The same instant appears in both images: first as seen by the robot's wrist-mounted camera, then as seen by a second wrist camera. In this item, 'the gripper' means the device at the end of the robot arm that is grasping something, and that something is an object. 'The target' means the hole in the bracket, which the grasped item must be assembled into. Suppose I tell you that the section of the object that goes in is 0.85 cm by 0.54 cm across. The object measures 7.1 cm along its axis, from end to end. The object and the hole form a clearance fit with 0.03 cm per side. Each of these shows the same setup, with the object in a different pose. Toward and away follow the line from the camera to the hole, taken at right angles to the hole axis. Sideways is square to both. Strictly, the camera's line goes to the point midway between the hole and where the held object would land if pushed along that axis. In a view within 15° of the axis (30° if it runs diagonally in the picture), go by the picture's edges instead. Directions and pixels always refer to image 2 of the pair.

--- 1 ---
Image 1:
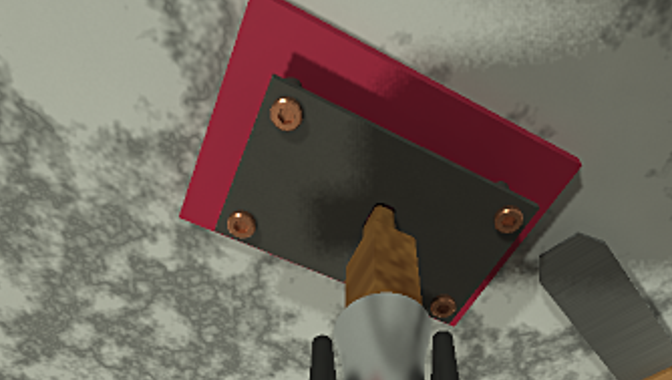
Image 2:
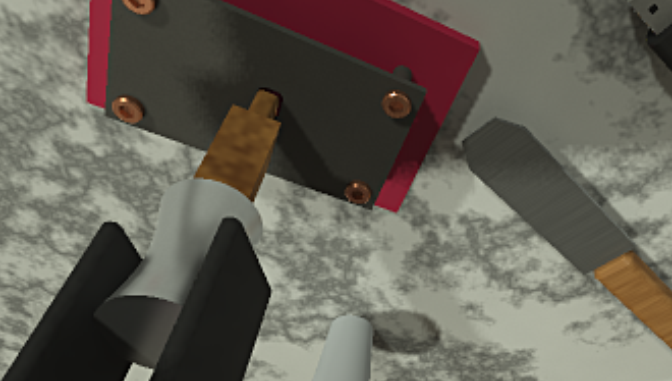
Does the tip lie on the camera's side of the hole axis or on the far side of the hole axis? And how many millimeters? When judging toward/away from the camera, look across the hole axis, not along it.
0.0 mm

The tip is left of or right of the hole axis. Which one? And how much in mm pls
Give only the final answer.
left, 0.3 mm

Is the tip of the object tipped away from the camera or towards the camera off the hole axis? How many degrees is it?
0°
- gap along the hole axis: 1.0 mm

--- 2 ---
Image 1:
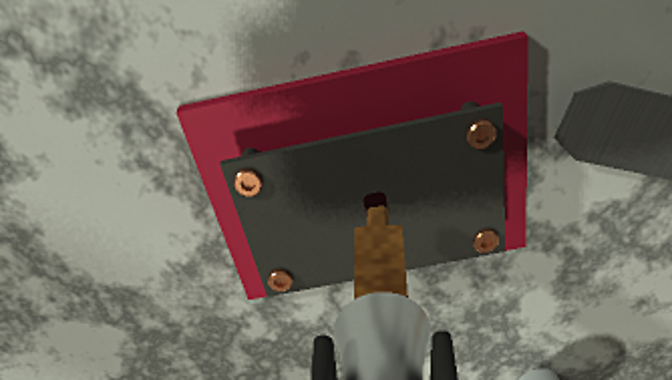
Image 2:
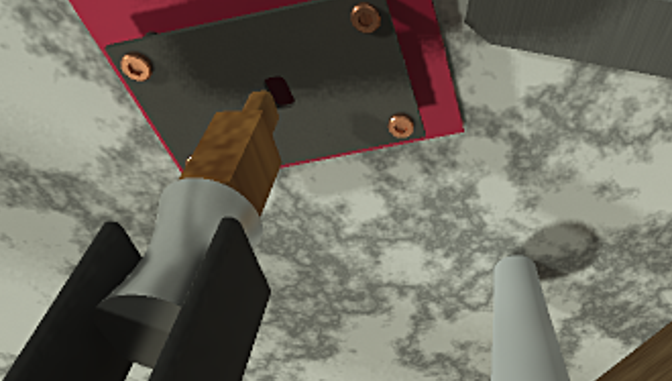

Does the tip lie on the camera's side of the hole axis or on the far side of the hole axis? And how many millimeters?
camera's side, 2.4 mm

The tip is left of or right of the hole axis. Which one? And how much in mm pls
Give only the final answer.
left, 2.1 mm

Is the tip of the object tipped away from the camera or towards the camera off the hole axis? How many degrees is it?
towards, 3°
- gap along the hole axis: 11.7 mm

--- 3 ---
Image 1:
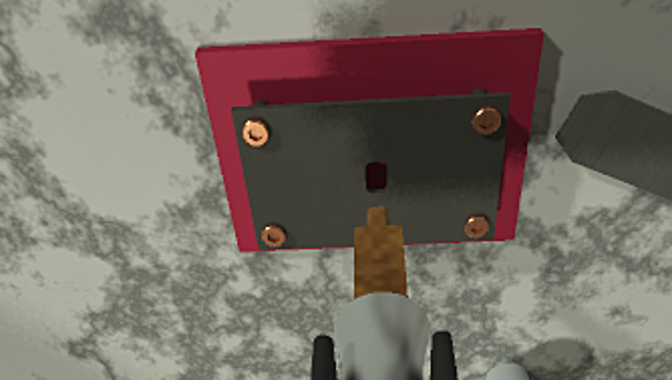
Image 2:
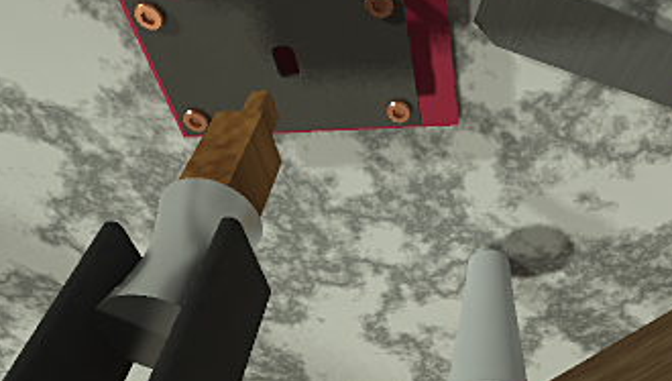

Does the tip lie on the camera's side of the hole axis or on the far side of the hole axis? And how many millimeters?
0.0 mm

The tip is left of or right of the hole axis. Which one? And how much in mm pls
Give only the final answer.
0.0 mm

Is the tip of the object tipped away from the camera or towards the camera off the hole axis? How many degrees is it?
0°
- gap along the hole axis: 21.8 mm

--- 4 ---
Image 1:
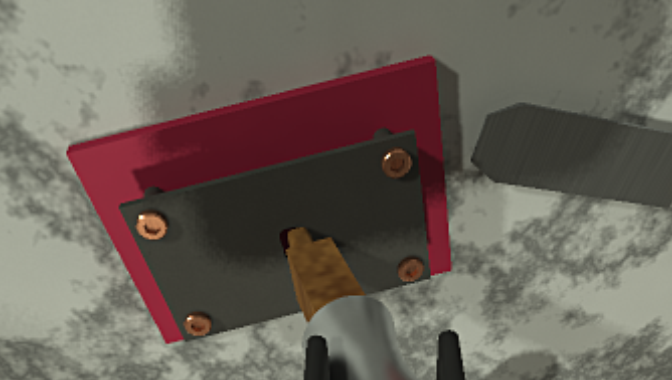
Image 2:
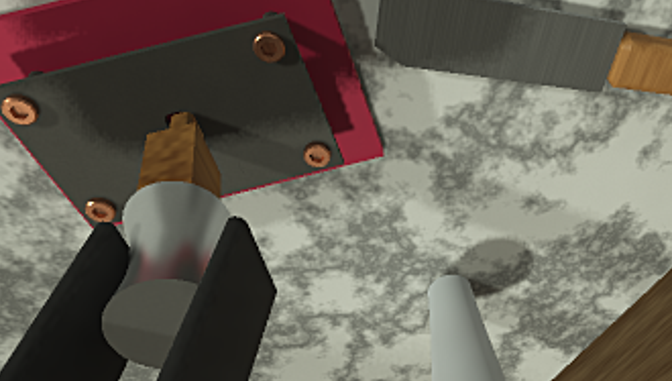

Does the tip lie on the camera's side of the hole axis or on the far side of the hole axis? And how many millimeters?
camera's side, 1.2 mm

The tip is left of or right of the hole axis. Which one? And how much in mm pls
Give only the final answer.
right, 0.9 mm

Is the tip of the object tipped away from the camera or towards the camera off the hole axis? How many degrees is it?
away, 6°
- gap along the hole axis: 0.8 mm

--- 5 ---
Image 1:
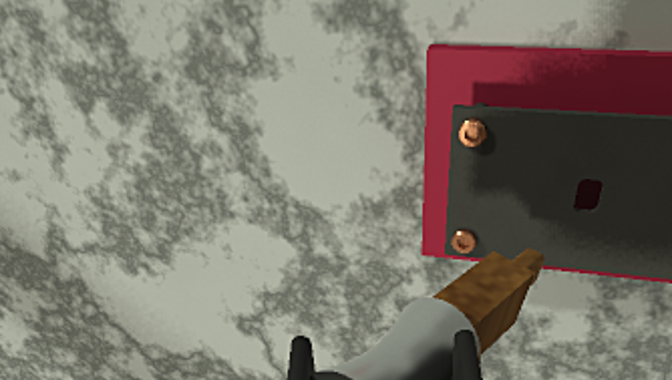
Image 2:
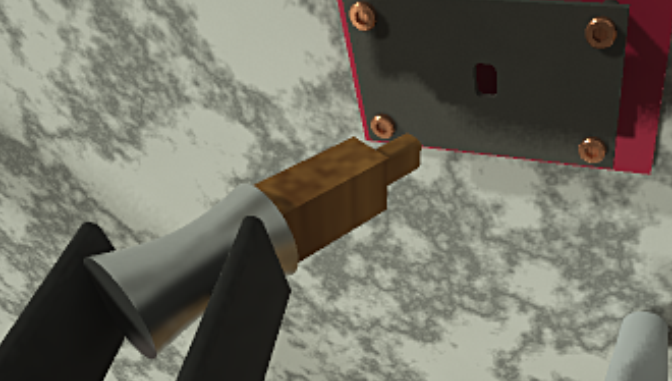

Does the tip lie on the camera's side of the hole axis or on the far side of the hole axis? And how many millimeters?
far side, 12.3 mm

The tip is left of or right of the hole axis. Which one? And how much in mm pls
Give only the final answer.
left, 5.1 mm
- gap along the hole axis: 23.9 mm

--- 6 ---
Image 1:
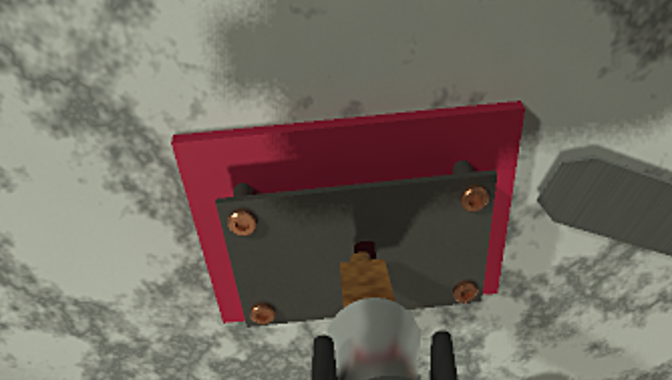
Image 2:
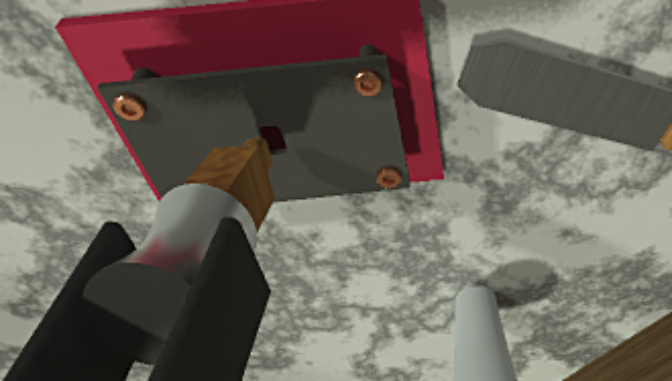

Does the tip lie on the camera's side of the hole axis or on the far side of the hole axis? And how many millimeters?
camera's side, 0.5 mm

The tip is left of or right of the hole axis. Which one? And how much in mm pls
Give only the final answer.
left, 2.5 mm

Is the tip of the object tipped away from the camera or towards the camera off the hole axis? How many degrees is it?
away, 14°
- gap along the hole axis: 7.1 mm
